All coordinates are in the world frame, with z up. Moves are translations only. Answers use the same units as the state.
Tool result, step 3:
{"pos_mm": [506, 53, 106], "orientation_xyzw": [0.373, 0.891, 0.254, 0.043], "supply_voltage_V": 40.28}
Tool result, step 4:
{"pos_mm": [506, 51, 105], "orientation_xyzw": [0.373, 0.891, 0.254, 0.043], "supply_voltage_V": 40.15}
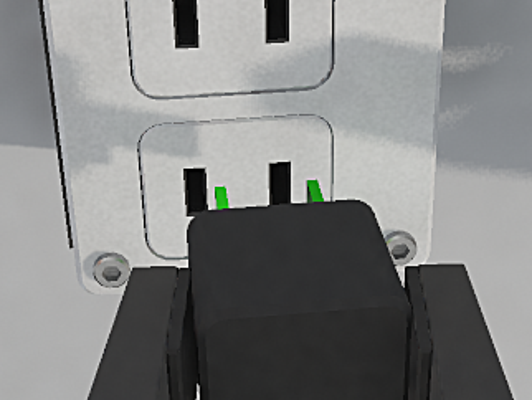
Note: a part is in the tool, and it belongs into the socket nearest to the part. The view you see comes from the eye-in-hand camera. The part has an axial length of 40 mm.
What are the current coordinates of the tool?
[506, 51, 105]
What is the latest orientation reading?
[0.373, 0.891, 0.254, 0.043]
